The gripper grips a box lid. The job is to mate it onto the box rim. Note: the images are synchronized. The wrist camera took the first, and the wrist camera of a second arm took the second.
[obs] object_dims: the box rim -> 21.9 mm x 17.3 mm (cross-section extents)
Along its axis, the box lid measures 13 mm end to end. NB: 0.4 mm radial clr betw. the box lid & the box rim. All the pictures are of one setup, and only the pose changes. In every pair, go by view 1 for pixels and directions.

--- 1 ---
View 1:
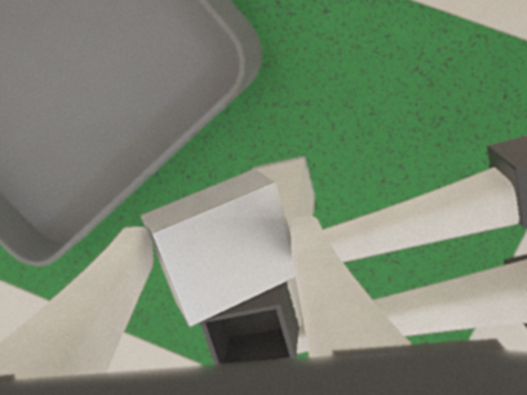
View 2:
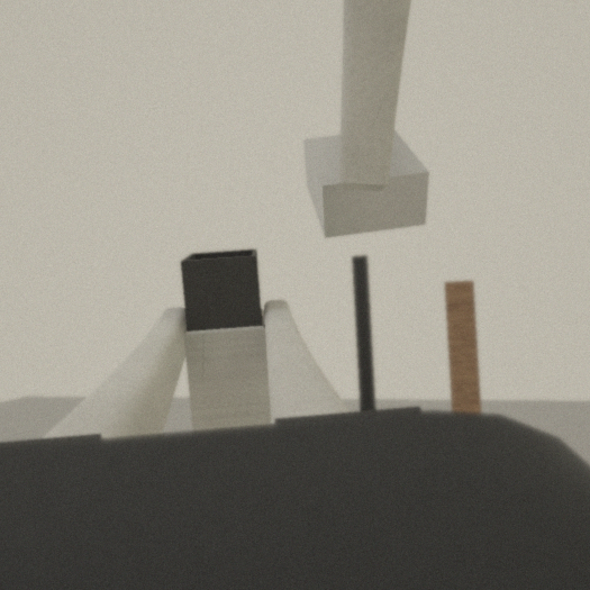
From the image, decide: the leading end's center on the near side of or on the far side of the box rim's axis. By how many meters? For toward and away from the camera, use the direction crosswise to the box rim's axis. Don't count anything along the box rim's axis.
near side, 0.031 m
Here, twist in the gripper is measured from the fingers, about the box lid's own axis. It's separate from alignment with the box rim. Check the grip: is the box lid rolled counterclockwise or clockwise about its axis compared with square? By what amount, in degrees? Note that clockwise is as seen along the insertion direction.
counterclockwise, 14 deg
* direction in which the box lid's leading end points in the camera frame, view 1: [-0.40, -0.28, 0.87]
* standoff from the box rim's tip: 0.010 m

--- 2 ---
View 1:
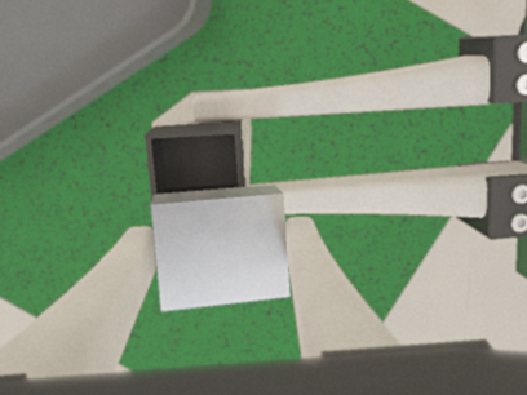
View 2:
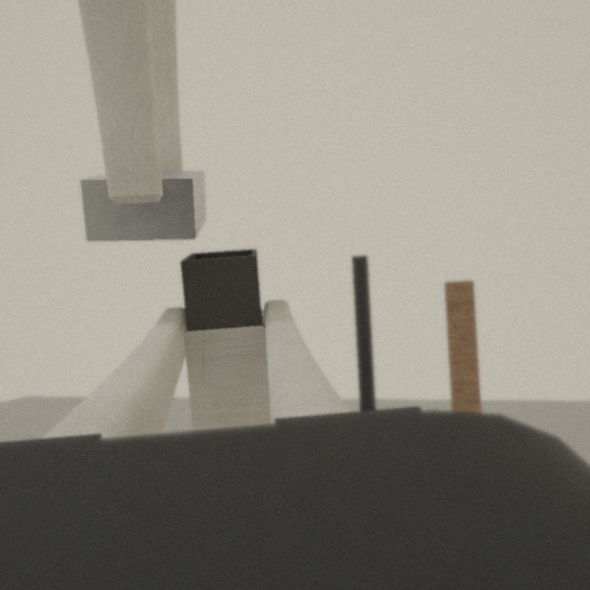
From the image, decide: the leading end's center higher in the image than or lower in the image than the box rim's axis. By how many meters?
lower, 0.015 m
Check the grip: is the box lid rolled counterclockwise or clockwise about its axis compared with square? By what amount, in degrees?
0 deg
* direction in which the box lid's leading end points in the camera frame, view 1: [-0.18, -0.18, 0.97]
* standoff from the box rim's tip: 0.007 m
